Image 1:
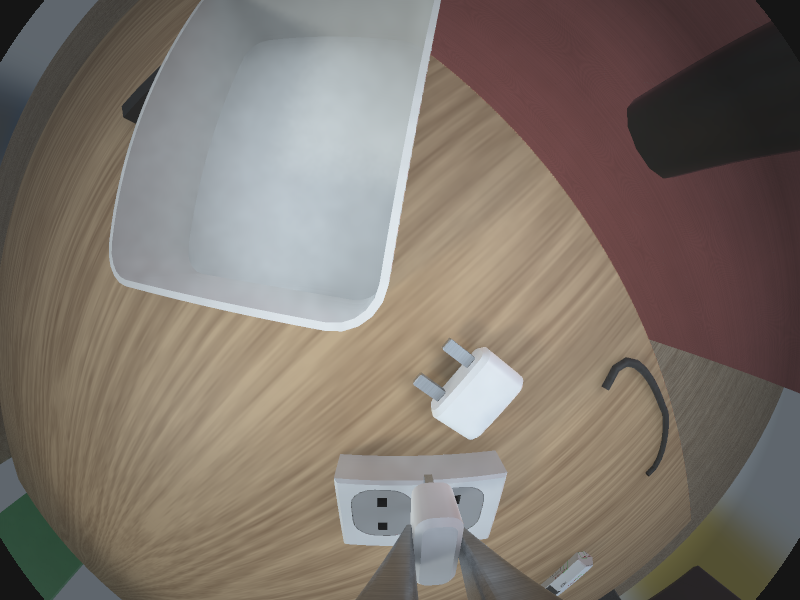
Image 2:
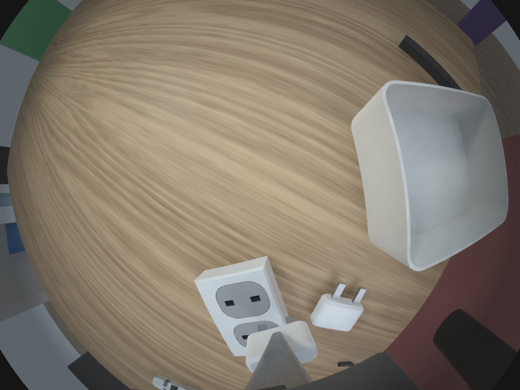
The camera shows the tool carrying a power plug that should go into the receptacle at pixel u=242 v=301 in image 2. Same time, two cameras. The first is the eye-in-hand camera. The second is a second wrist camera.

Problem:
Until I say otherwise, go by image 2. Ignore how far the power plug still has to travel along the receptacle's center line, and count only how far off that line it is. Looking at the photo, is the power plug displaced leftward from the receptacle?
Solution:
No

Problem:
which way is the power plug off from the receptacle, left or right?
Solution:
right

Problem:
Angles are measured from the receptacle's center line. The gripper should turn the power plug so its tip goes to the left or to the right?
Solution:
So the tip goes to the right.

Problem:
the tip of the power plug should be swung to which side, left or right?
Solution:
right

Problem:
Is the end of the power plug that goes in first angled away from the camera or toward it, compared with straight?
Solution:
away

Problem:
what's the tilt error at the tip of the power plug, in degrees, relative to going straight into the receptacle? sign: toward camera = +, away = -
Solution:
-5°

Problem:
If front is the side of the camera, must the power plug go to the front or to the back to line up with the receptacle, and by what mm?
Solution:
To the front, 10.0 mm.

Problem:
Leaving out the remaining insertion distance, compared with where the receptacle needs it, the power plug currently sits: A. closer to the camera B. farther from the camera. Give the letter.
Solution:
B
